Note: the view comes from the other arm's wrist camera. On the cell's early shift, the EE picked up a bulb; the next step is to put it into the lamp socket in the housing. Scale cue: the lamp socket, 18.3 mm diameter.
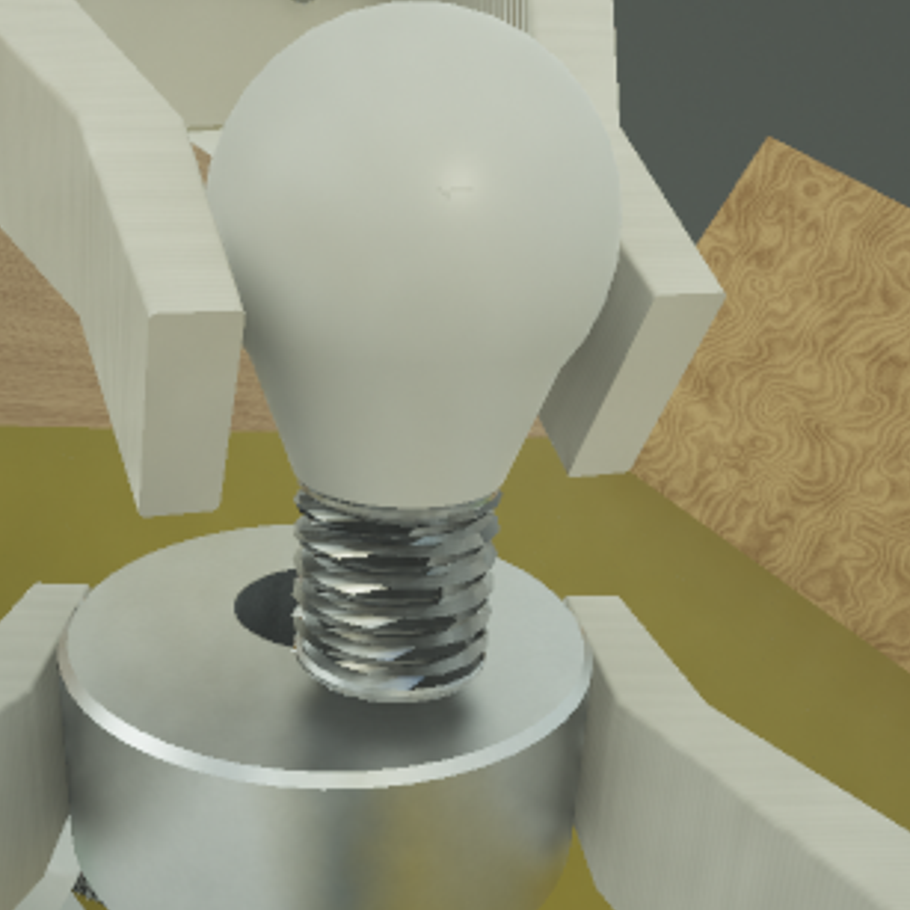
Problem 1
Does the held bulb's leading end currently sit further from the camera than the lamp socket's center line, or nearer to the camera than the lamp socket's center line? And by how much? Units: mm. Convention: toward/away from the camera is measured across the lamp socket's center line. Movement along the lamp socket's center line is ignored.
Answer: Nearer, 13.5 mm
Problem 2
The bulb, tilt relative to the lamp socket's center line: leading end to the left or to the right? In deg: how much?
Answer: 0°
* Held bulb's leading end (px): (389, 654)
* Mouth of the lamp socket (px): (326, 605)
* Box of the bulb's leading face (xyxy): [301, 613, 479, 702]
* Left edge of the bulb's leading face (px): (300, 651)
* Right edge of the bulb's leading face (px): (478, 657)
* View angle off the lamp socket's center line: 63°
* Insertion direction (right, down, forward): [-0.03, 0.94, 0.35]
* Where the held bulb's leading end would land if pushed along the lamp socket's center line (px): (388, 678)
